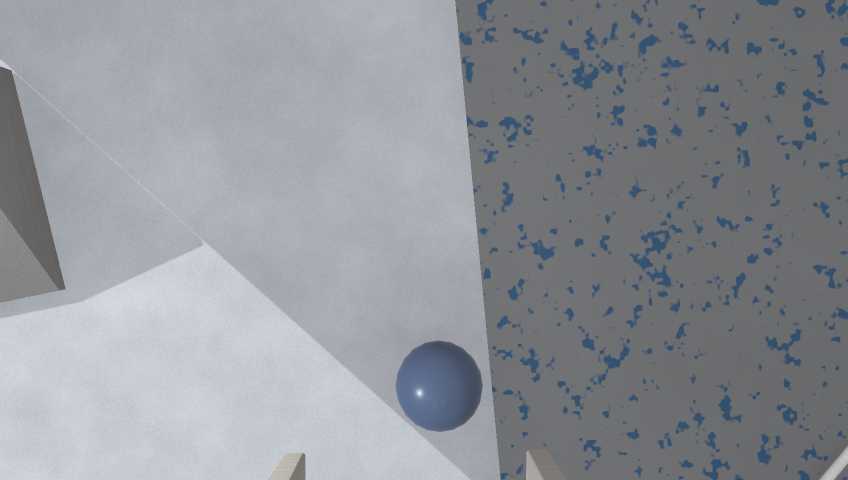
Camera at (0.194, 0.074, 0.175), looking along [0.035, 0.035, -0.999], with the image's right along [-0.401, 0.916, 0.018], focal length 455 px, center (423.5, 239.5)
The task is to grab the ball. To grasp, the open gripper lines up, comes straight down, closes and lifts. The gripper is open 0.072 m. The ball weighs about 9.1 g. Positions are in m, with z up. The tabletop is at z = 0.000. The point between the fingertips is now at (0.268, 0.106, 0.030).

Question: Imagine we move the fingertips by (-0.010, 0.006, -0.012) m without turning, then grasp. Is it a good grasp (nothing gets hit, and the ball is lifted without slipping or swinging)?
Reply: No

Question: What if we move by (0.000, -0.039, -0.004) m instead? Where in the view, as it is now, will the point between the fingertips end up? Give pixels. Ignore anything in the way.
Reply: (309, 415)

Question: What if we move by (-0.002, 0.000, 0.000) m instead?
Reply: (418, 462)

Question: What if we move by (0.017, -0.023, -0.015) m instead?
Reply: (337, 463)

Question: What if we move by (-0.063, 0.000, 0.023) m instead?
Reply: (509, 303)

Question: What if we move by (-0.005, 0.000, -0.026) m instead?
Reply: (421, 417)

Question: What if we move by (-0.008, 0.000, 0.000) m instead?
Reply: (426, 445)
